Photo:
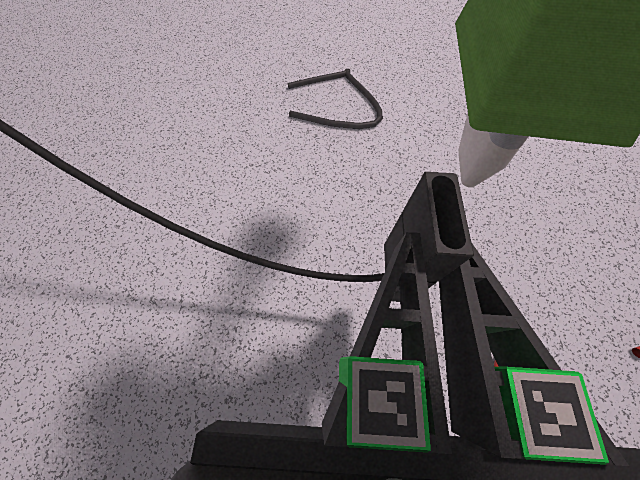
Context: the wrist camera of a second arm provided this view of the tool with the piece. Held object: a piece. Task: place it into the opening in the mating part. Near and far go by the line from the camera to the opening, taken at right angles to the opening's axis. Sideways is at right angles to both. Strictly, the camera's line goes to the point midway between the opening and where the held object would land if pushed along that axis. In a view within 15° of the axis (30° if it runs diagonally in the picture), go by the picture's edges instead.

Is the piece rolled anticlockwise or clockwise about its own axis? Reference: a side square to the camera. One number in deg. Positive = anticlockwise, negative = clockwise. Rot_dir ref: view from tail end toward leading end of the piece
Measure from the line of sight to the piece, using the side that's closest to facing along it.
+23
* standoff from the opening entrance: 15 mm
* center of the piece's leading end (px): (466, 166)
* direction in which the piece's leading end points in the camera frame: [0.01, 0.54, 0.84]

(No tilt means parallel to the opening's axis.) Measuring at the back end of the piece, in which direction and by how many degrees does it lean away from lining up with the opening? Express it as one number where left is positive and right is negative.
+6°

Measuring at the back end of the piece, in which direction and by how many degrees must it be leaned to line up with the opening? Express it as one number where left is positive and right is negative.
-6°

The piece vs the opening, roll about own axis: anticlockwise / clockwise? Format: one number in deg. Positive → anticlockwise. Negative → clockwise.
-9
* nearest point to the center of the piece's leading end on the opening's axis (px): (478, 172)
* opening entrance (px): (447, 209)
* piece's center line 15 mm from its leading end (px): (503, 101)
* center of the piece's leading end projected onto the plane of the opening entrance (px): (438, 204)

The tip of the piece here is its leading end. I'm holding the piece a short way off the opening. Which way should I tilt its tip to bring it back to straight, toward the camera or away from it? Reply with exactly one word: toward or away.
away

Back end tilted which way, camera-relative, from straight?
Away from the camera.
